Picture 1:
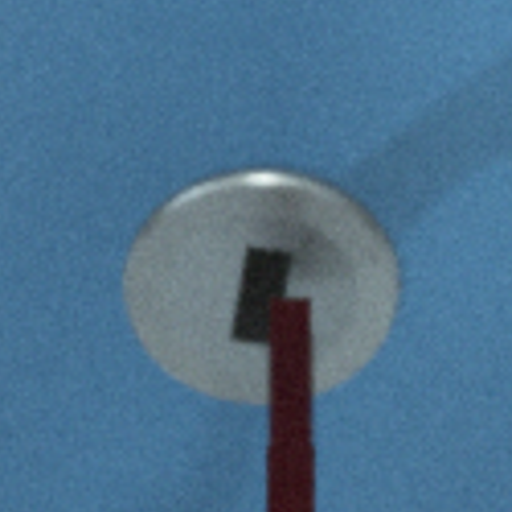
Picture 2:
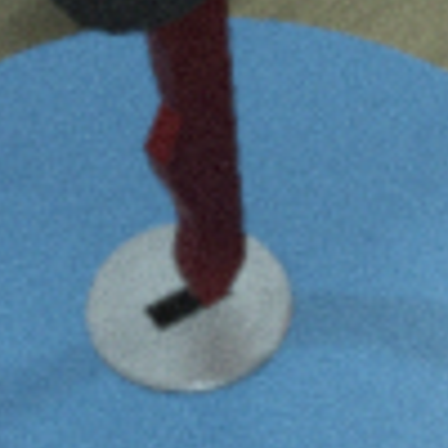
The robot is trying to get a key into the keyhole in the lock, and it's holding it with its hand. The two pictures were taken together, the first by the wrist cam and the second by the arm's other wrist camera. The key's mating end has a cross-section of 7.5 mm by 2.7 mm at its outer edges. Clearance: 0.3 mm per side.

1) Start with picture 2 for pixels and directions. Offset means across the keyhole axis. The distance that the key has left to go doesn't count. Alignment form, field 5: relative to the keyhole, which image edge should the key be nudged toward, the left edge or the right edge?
Left edge

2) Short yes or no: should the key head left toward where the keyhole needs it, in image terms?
Yes

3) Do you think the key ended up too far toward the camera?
Yes

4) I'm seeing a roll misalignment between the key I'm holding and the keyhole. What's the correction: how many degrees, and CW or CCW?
9° CW
